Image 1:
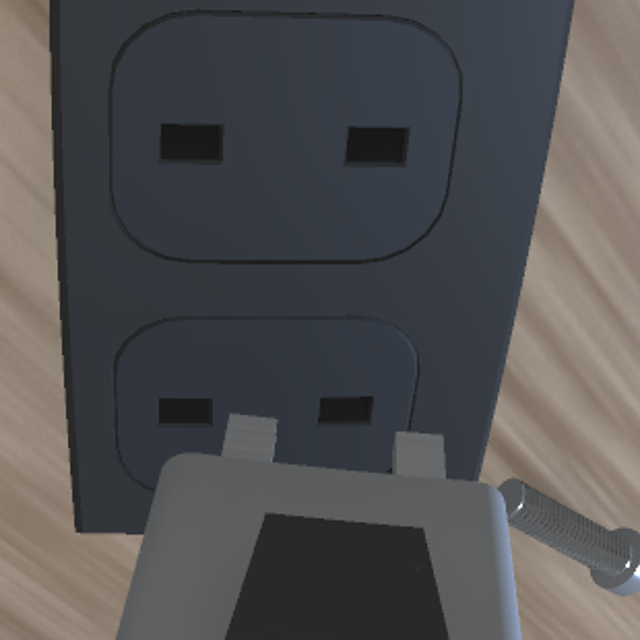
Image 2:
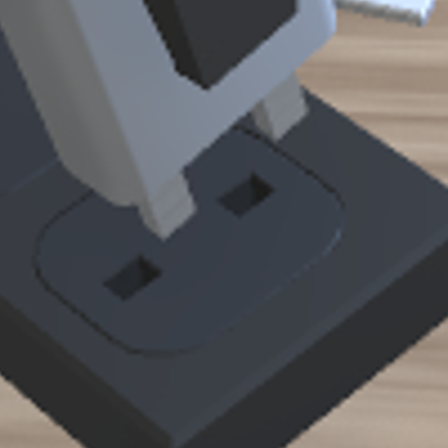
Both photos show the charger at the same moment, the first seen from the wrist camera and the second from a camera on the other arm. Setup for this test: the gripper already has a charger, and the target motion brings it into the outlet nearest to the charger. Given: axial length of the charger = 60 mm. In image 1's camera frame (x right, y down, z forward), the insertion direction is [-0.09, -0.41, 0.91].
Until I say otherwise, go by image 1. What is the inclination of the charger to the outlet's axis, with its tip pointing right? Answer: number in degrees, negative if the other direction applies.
9
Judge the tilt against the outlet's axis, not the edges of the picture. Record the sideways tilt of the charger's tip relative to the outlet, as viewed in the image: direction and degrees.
Right, 9°
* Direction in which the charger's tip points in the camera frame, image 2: [0.24, 0.51, 0.82]
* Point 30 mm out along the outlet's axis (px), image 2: [173, 79]
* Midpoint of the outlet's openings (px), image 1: [264, 412]
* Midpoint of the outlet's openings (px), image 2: [188, 235]
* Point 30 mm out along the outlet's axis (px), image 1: [284, 579]
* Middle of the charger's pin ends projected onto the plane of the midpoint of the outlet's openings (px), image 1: [330, 407]
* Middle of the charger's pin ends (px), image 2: [227, 171]
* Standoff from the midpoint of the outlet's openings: 5.7 mm
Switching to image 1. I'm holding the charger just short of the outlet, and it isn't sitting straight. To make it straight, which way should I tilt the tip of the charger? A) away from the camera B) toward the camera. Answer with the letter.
B
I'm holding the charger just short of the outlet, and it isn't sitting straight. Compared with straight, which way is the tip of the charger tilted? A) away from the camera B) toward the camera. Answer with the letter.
A
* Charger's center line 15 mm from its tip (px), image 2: [203, 100]
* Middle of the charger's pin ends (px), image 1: [335, 434]
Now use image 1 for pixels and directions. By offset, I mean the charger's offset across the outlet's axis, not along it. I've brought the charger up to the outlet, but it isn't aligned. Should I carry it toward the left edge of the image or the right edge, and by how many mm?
The left edge, 8.9 mm
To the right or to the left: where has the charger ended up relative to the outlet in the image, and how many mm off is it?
To the right, 8.9 mm
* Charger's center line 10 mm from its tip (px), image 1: [332, 482]
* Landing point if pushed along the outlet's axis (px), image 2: [229, 199]
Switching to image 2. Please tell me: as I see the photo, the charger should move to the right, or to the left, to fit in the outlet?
To the left
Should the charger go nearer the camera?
Yes
